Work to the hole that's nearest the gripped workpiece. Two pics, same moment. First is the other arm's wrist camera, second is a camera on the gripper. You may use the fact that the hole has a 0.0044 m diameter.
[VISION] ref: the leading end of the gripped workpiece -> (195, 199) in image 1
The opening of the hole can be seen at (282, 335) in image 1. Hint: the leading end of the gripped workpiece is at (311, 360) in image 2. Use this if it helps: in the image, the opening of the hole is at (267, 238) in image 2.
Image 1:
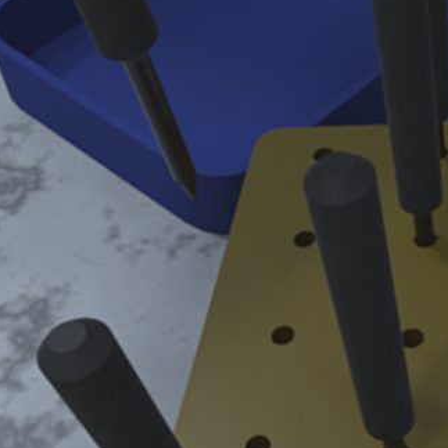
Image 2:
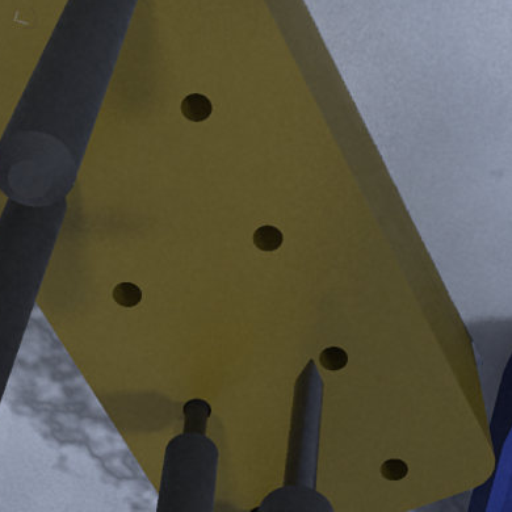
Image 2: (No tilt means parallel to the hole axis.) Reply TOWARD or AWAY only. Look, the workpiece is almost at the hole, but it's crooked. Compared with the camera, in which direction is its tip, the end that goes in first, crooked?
AWAY
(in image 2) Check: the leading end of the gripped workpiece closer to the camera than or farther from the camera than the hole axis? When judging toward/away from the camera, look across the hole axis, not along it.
Closer
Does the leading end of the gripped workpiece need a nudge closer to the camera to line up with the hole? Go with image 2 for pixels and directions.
No
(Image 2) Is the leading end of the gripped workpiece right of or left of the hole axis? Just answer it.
Right
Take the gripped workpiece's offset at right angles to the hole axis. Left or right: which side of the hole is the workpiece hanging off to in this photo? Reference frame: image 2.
right
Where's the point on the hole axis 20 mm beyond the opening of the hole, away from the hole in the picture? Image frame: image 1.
(256, 258)
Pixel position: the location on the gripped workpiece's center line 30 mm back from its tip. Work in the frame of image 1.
(123, 28)
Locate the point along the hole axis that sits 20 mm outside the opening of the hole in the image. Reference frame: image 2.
(263, 317)
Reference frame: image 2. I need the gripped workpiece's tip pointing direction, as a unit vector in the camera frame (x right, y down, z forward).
[0.07, -0.32, 0.94]
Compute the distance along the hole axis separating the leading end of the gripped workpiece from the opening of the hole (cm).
3.23 cm
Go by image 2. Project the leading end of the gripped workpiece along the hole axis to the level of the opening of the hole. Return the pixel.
(311, 225)
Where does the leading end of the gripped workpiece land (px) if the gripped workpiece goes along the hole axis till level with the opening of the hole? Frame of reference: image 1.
(248, 331)
